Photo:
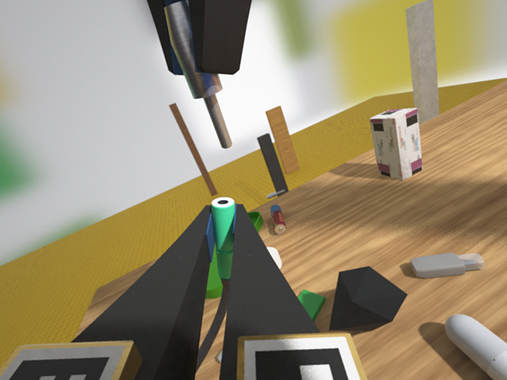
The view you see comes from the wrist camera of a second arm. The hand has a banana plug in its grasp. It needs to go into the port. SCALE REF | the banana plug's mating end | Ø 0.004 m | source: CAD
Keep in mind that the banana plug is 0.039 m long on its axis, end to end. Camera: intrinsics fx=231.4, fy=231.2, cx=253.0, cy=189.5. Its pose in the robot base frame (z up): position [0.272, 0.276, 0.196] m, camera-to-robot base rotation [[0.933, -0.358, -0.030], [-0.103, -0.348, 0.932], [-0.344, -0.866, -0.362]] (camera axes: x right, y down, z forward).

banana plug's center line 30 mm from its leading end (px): [191, 47]

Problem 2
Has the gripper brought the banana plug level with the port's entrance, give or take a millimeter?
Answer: no
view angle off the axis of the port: 64°

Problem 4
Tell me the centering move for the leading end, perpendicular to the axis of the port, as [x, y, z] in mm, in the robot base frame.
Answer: [-2.6, -0.7, 0.9]
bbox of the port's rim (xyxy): [217, 199, 228, 204]

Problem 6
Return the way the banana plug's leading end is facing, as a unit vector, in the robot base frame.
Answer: [-0.06, 0.24, -0.97]

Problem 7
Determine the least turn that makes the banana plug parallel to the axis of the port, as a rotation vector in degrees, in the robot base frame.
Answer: [-11, 16, 5]

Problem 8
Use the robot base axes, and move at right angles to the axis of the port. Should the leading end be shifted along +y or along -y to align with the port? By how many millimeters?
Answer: -y, 0.7 mm
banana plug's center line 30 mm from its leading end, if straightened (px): [221, 44]
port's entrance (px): [222, 202]
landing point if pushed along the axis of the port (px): [230, 201]
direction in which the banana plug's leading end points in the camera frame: [0.25, 0.78, 0.58]

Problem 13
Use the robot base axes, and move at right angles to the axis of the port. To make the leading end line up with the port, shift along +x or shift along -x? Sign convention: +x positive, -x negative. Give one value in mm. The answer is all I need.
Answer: -2.6

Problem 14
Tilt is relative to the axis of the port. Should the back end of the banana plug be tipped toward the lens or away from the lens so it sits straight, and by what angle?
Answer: Away from the lens, 12°

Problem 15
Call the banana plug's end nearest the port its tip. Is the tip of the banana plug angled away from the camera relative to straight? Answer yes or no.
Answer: yes
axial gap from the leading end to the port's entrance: 20.6 mm

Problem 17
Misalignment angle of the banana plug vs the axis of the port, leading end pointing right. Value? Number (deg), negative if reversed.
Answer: +16

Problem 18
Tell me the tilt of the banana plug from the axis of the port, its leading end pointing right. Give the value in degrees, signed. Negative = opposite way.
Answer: +16

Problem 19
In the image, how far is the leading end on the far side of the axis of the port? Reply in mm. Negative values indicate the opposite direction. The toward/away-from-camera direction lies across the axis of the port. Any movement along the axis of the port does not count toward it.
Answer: +0.6
